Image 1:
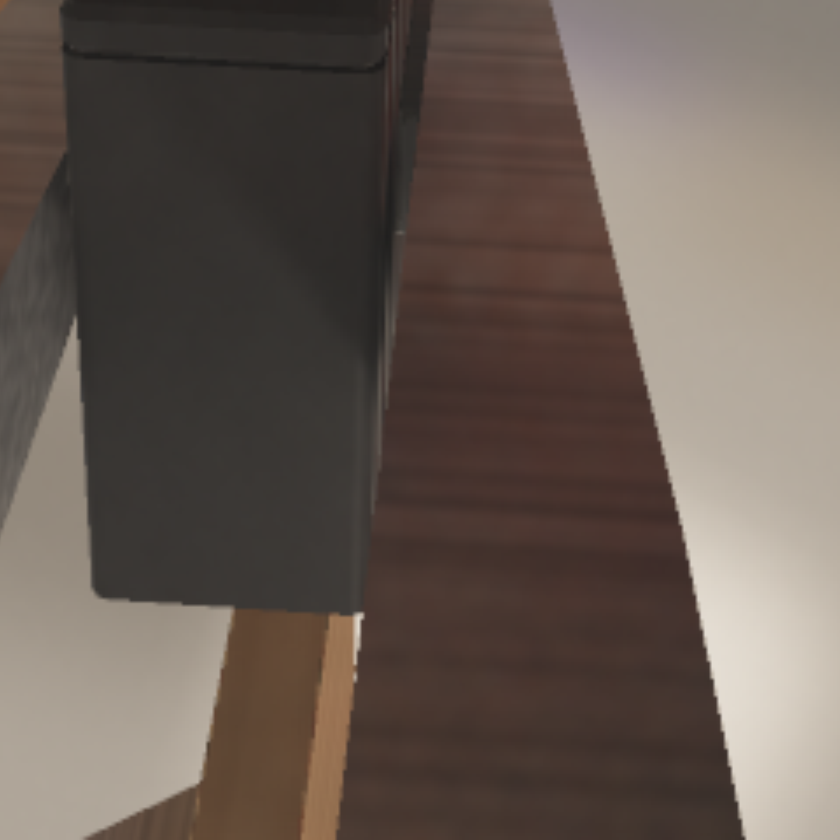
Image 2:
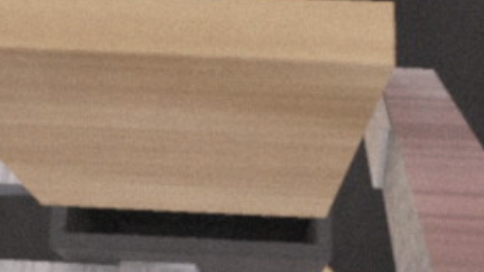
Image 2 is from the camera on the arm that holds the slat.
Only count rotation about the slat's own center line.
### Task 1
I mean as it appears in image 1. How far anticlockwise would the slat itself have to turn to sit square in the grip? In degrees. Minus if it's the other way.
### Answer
0
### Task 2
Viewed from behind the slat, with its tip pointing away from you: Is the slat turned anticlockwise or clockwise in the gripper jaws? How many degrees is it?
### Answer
0 degrees
